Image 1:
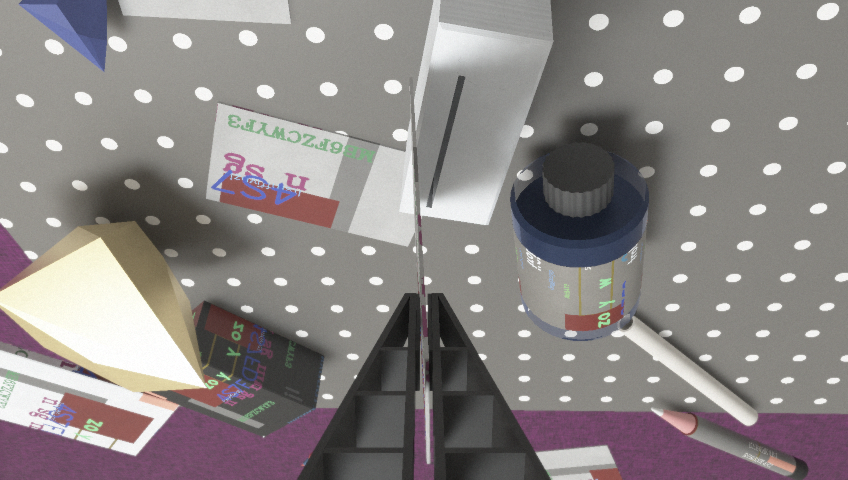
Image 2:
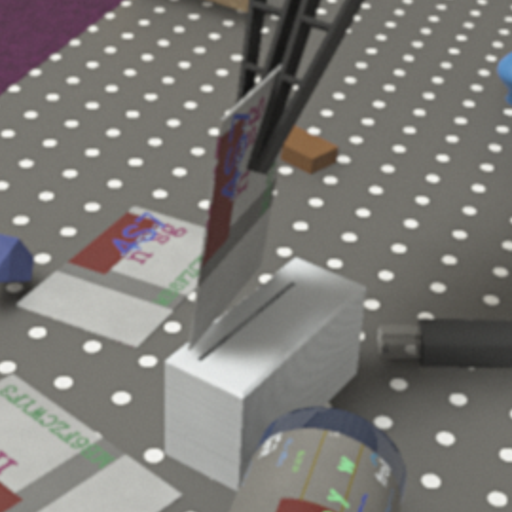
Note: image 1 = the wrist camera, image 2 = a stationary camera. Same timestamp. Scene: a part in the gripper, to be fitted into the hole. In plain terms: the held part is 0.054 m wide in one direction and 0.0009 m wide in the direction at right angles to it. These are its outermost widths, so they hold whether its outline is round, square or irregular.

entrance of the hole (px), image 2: [248, 319]
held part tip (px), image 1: [413, 147]
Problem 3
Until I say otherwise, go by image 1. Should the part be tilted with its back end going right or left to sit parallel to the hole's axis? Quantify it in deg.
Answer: left, 6 degrees
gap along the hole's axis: 2 mm
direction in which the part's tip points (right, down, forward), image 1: [-0.05, -0.79, 0.62]
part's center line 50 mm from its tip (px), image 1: [420, 287]
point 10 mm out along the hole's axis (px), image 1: [442, 172]
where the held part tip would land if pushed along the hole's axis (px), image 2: [226, 310]
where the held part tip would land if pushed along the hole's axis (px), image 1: [413, 143]
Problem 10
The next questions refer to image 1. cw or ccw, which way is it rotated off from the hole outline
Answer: ccw
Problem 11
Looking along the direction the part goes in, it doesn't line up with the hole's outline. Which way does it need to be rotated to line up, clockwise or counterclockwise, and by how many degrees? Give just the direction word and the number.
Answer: clockwise 10
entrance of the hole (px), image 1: [443, 147]
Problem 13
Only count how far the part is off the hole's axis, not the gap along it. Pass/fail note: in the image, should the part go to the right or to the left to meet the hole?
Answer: To the right
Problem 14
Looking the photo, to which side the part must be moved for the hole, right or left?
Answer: Right
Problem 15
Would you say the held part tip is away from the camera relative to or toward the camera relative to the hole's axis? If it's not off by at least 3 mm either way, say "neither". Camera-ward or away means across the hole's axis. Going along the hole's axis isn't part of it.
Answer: neither
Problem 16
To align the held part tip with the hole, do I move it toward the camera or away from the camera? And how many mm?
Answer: away, 1 mm
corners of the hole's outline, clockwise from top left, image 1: [458, 76], [465, 77], [431, 207], [426, 206]
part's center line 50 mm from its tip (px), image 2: [246, 183]
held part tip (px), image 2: [226, 306]
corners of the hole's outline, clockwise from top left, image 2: [197, 358], [290, 282], [295, 284], [202, 361]
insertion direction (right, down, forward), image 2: [-0.08, 0.86, 0.51]
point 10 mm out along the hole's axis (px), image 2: [250, 295]
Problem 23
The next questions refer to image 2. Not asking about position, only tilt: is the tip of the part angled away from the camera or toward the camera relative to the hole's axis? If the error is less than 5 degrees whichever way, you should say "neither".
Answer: neither
